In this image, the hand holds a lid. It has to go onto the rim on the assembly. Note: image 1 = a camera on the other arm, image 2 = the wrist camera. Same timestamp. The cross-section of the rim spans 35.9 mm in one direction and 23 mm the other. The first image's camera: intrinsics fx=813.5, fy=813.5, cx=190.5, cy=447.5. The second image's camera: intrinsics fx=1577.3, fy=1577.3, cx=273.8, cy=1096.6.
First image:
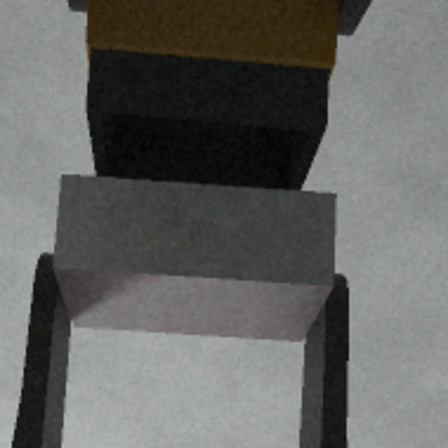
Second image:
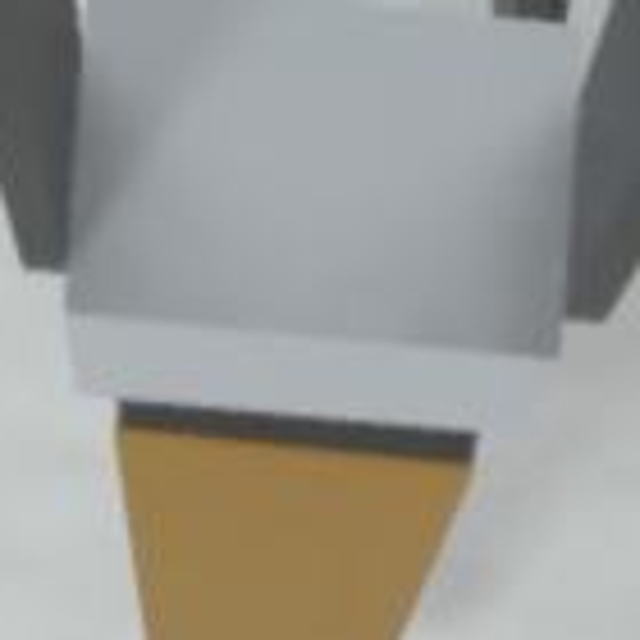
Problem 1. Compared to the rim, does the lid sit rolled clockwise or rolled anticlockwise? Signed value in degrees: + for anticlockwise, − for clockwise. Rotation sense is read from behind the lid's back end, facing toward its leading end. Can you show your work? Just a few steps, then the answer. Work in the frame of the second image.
Across its leading end, its midline runs from (88,243) to (534,286)
Matched to the rim, that would run from (88,239) to (534,290)
So it's rolled about 1° anticlockwise
=> +1
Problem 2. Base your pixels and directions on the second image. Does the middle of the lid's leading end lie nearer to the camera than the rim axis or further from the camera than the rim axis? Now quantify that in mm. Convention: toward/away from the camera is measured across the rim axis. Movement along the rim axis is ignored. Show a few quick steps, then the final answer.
The second image: leading end at (312,265), rim at (311,290)
The first image: leading end at (195,223), rim at (202,154)
Let g be the gap along the axis, d the offset away from the second image's camera, and s the offset to the right in the second image
s ≈ -0.1 mm
In the second image it looks 2.1 mm out along the axis: 0.44 g + 0.9 d = 2.1
In the first image it looks 10.6 mm out along the axis: 0.89 g - 0.46 d + 0.03 s = 10.6
Solving: g = 10.5 mm, d = -2.8 mm
=> nearer, 2.8 mm
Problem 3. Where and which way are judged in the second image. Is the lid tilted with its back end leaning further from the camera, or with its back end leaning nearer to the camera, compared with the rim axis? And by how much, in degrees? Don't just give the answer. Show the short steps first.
Leading end at (312,265)
10 mm back along its center line: (321,201)
If it were straight, that would be at (320,204)
The difference has a component of 3.5 px further from the camera
At about 11.92 px/mm, that's 3.5 / 11.92 = 0.3 mm
Its back end leans asin(0.3 / 10) = 2° that way, so its leading end points nearer to the camera
=> further, 2°
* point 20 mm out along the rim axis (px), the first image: (194,273)
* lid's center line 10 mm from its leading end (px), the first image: (192,281)
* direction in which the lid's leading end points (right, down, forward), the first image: [0.06, -0.98, 0.16]
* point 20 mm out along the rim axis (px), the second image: (326,174)
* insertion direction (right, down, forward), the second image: [-0.04, -0.02, 1.00]
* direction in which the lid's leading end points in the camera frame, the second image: [-0.05, 0.01, 1.00]
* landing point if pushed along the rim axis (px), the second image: (305,320)
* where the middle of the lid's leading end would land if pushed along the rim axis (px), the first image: (199,163)
